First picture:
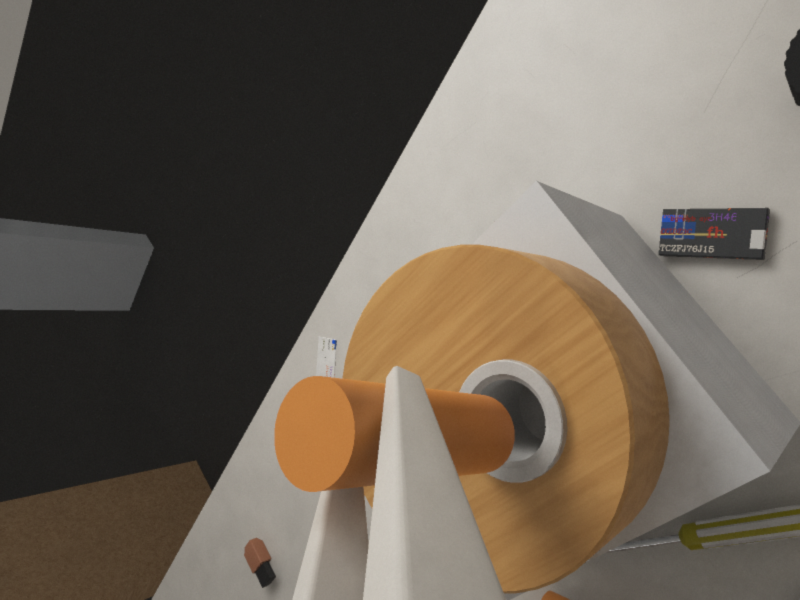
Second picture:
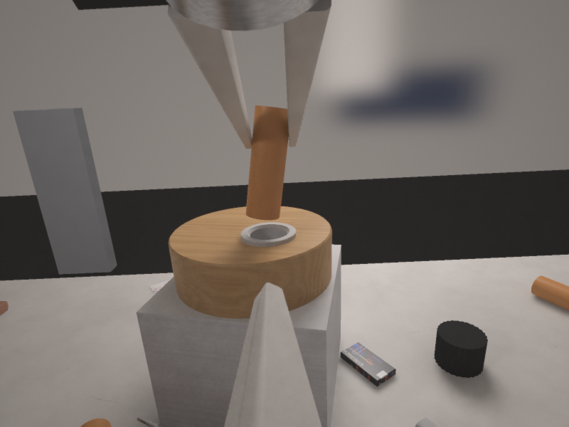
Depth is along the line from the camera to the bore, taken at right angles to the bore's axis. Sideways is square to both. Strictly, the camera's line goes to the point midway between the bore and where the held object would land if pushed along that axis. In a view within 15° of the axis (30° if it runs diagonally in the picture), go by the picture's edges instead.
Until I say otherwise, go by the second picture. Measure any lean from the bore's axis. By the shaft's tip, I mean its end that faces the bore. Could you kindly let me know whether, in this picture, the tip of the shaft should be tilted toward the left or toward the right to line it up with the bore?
The tip should be tilted toward the right.

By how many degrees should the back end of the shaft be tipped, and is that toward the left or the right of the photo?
9°, toward the left.

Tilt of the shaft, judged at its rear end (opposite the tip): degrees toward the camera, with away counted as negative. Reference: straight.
-3°

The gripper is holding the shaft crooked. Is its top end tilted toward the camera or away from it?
away

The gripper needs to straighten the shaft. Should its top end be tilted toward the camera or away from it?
toward

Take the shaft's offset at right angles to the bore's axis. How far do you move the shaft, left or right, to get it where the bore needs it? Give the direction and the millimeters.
3 mm right

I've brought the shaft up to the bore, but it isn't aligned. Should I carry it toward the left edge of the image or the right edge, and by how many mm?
The right edge, 3 mm
